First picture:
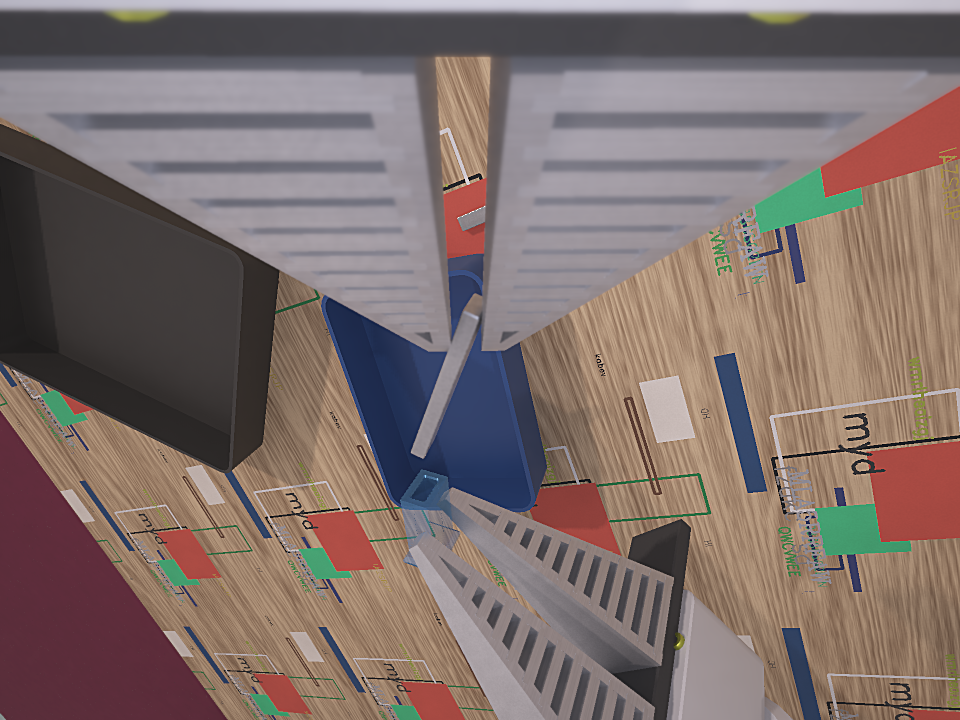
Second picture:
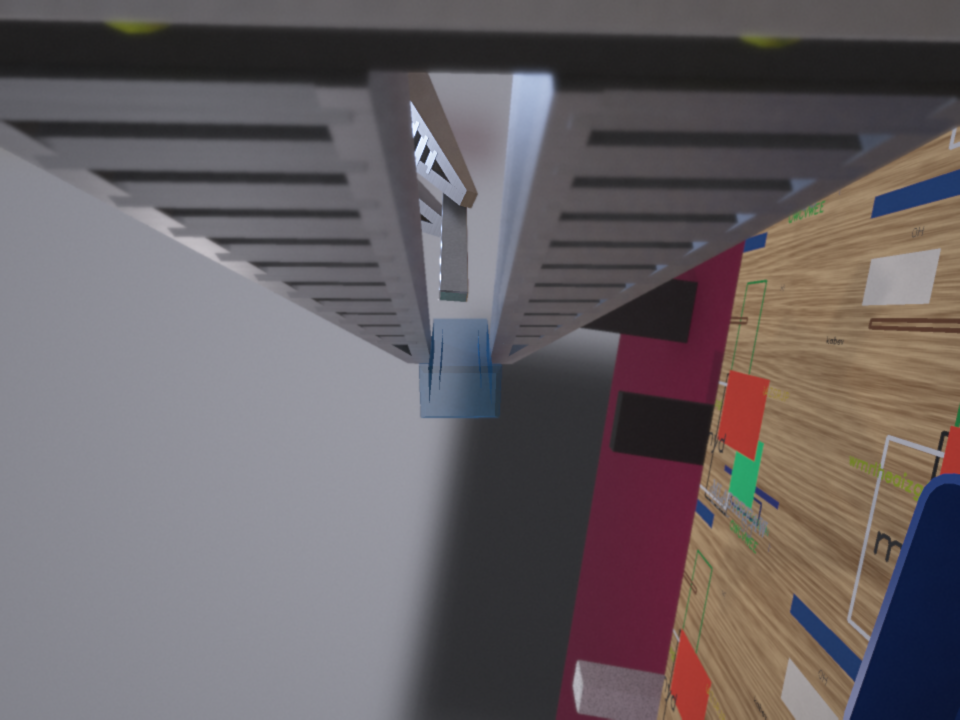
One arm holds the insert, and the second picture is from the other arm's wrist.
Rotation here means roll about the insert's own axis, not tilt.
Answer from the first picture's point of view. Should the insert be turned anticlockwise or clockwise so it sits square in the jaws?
anticlockwise
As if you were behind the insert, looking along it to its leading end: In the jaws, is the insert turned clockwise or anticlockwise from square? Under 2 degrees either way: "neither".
clockwise
